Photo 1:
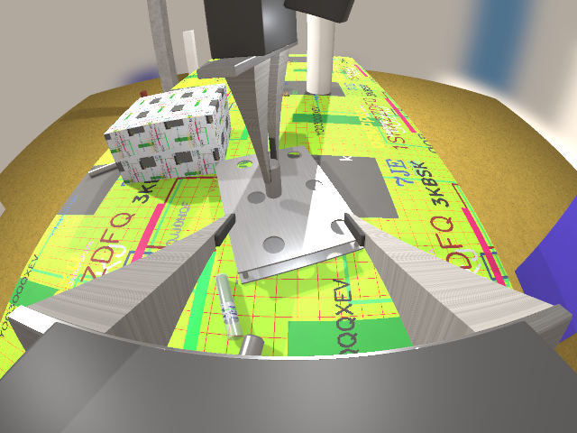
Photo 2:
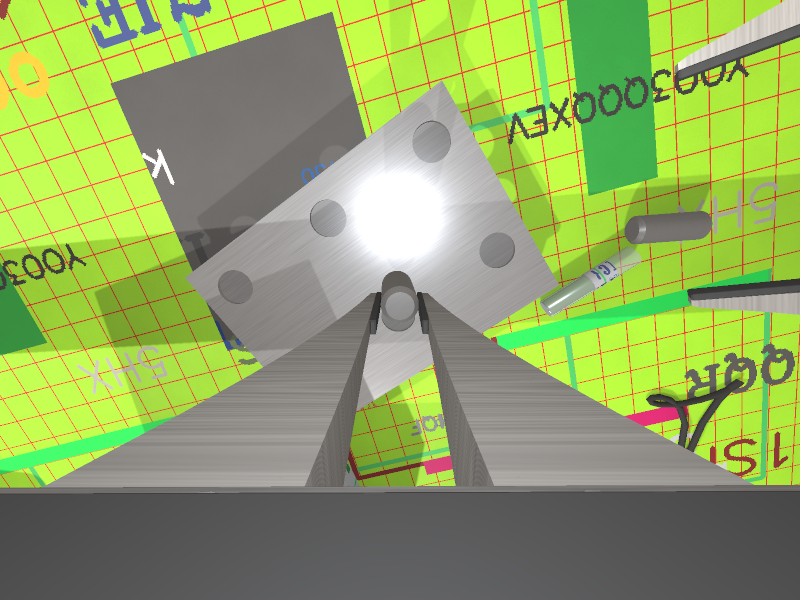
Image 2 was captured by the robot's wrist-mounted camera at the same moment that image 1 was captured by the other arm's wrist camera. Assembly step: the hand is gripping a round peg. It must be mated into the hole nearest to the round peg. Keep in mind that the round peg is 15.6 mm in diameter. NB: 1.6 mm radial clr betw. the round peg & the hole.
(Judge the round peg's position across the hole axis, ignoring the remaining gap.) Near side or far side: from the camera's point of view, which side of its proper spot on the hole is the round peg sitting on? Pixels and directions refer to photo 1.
Near side

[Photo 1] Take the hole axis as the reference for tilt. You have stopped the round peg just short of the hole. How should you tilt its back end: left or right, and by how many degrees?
Right, 1.6°

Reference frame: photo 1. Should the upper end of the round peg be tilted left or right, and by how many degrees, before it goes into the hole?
Right, 1.6 degrees

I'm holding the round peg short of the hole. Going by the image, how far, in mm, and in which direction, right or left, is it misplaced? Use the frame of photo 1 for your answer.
17.9 mm, right

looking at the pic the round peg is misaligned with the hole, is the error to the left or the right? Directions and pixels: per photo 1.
to the right

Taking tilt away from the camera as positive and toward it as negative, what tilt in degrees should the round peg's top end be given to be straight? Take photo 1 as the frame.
+1.8°
